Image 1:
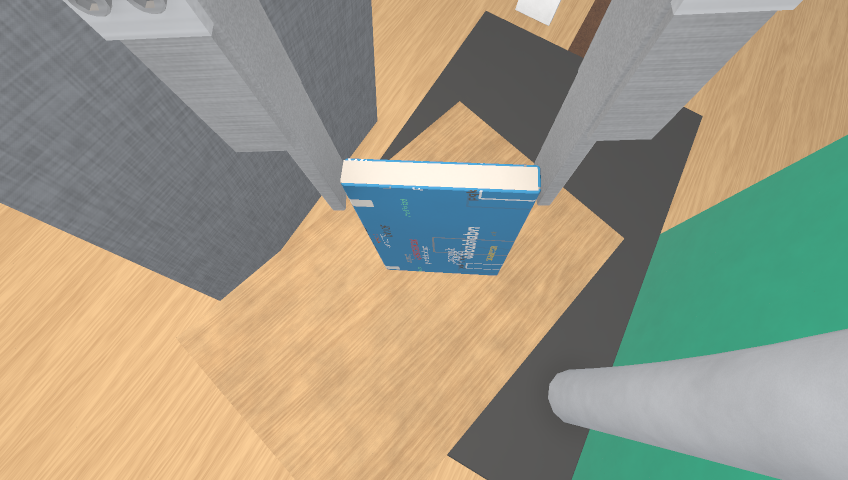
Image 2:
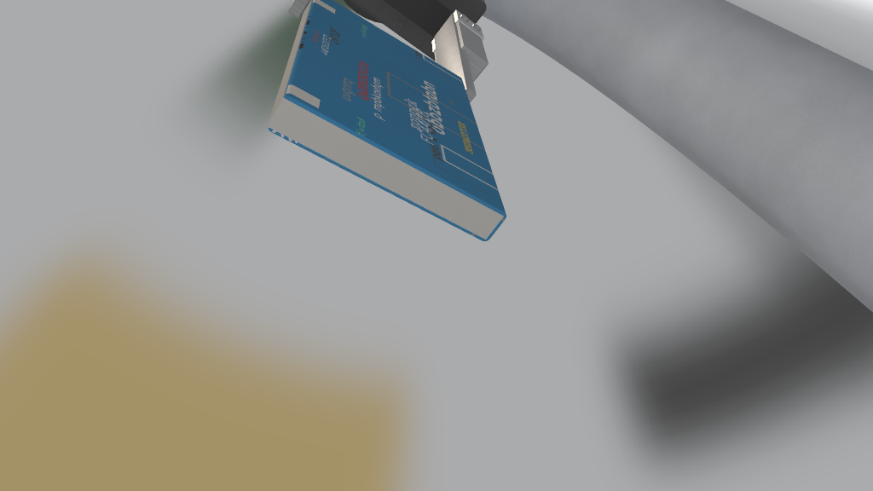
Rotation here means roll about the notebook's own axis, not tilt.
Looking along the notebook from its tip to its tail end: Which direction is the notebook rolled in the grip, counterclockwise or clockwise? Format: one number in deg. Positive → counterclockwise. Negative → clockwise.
4.4

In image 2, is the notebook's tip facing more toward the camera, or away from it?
toward

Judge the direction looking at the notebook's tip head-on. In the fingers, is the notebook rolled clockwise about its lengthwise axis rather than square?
no
